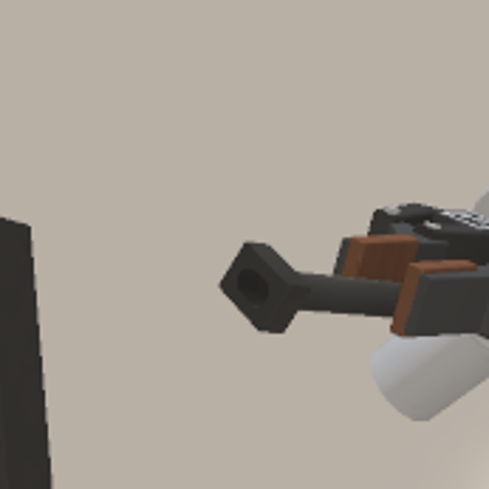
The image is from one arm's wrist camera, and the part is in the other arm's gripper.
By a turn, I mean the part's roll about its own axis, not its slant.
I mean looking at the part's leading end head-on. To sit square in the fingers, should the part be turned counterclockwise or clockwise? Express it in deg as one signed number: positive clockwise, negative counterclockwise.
-16

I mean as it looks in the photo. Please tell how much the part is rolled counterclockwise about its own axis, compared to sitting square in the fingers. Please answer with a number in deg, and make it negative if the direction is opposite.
-16
